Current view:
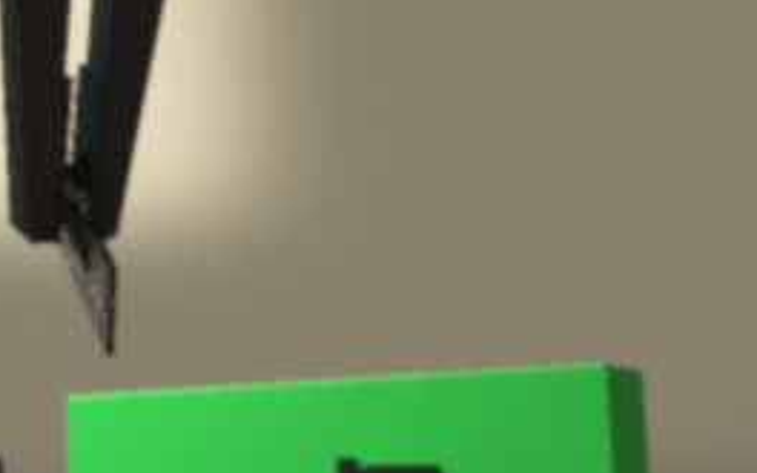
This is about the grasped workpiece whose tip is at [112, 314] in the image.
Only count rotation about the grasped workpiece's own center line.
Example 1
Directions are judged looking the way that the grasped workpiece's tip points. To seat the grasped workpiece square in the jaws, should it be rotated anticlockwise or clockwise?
Anticlockwise

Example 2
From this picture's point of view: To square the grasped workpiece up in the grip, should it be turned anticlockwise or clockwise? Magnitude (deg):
15° clockwise
